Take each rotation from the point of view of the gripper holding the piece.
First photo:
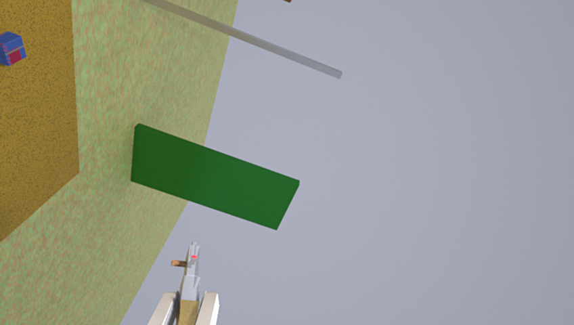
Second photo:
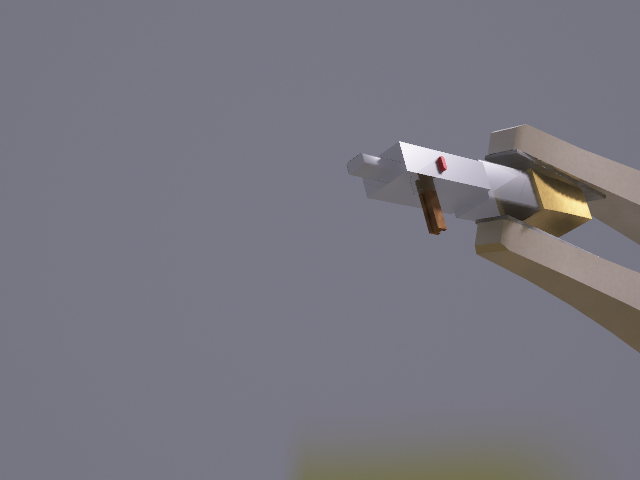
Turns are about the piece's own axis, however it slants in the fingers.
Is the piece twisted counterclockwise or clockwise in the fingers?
Clockwise
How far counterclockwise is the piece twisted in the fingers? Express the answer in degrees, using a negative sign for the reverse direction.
-21
